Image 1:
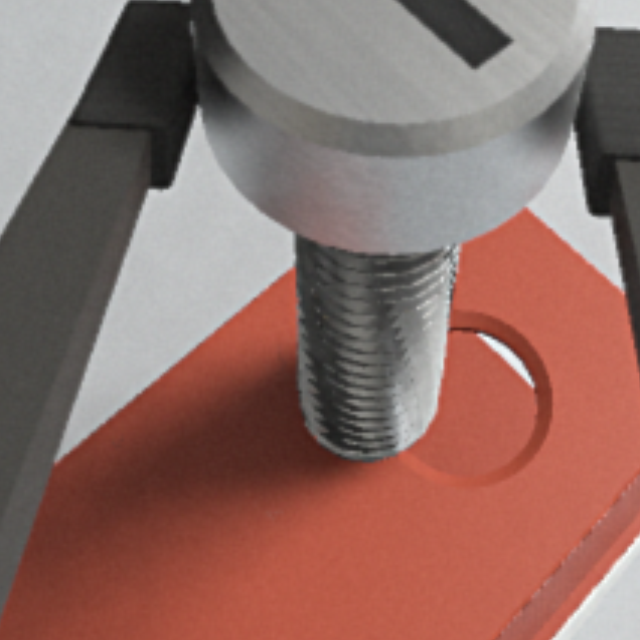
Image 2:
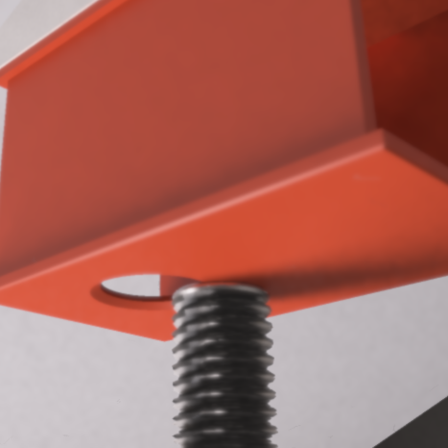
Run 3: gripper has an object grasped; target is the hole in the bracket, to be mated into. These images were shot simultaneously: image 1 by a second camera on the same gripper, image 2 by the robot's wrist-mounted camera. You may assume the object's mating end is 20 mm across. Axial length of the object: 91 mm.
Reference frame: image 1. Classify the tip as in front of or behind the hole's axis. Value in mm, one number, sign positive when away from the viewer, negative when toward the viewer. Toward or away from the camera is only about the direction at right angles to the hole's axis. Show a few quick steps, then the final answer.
Image 1: tip at (367, 393), hole at (463, 394)
Image 2: tip at (221, 294), hole at (153, 293)
Let g be the gap along the axis, d the offset away from image 1's camera, and s the offset to the right in image 1
s ≈ -13.4 mm
In image 1 it looks -2.4 mm out along the axis: 0.4 g + 0.91 d + 0.08 s = -2.4
In image 2 it looks 0.0 mm out along the axis: 0.96 g + 0.28 d - 0.02 s = 0.0
Solving: g = 0.2 mm, d = -1.5 mm
Answer: -1.5

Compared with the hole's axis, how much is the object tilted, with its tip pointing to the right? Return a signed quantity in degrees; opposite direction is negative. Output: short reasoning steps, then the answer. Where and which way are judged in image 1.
Tip at (367, 393)
50 mm back along its center line: (380, 205)
If it were straight, that would be at (377, 205)
The difference has a component of 2.8 px to the right
At about 8.76 px/mm, that's 2.8 / 8.76 = 0.3 mm
Its back end leans asin(0.3 / 50) = 0° that way
Answer: 0

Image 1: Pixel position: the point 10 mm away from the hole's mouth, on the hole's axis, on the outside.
(469, 363)

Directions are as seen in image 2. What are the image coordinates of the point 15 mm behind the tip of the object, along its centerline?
(223, 370)

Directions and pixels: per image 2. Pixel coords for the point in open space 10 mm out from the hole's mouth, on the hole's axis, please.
(153, 343)

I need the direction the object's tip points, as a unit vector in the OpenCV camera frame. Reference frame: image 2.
[0.01, -0.92, 0.40]

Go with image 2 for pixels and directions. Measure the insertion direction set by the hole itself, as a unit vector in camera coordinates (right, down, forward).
[0.01, -0.92, 0.40]

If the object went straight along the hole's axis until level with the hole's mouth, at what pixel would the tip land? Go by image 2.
(221, 293)

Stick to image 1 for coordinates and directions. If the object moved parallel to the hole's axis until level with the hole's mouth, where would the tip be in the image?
(367, 393)

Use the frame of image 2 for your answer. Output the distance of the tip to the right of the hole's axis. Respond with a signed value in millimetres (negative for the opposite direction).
+13.5

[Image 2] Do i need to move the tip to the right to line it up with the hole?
no
